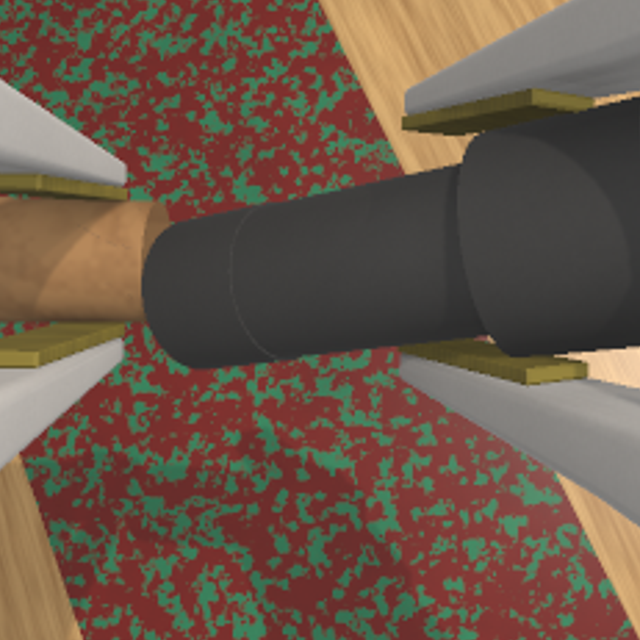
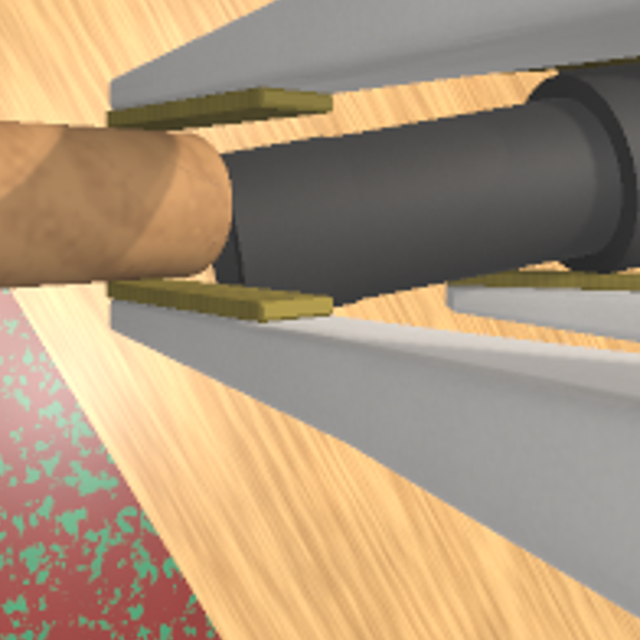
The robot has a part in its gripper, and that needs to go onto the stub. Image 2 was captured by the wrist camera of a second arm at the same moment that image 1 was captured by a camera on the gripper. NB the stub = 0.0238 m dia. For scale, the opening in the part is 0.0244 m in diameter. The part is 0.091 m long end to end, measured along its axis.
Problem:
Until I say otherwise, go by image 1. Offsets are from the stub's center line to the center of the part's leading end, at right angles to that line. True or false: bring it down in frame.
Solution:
False
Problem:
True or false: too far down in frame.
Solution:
True
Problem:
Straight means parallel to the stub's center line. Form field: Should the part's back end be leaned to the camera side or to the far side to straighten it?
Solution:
The back end should be leaned 32° to the far side.
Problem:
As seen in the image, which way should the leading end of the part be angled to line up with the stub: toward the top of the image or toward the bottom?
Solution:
top
